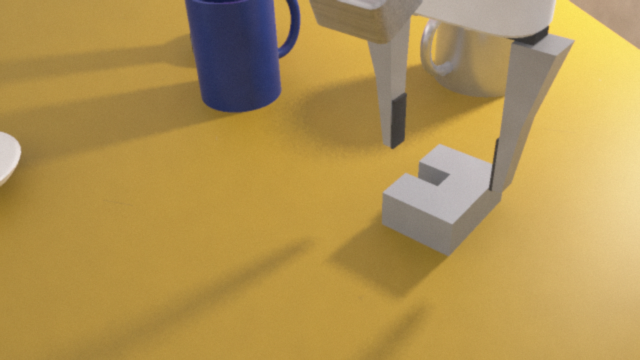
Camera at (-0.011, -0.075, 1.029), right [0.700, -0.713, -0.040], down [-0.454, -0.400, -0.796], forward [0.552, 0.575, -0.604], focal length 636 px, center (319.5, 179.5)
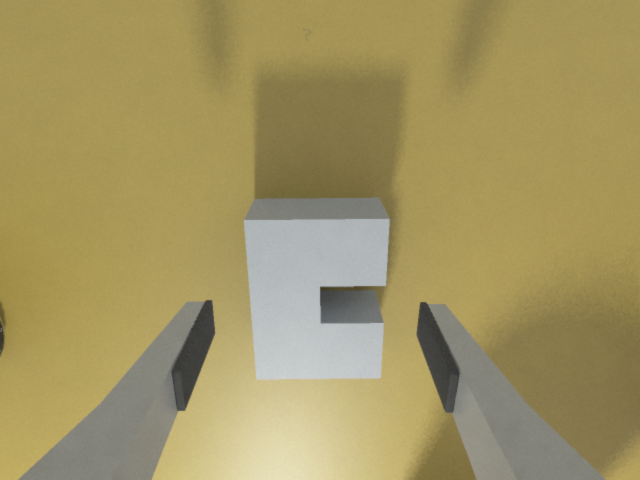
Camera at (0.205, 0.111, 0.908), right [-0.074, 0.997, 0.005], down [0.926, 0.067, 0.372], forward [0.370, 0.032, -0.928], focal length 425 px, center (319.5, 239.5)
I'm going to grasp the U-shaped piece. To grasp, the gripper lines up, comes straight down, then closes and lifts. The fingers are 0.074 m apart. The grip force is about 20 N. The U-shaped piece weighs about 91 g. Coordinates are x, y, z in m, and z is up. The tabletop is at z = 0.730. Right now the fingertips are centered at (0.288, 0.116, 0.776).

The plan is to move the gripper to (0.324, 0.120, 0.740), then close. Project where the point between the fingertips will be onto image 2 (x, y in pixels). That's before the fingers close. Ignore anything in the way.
(319, 341)

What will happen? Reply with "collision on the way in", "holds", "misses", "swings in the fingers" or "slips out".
holds
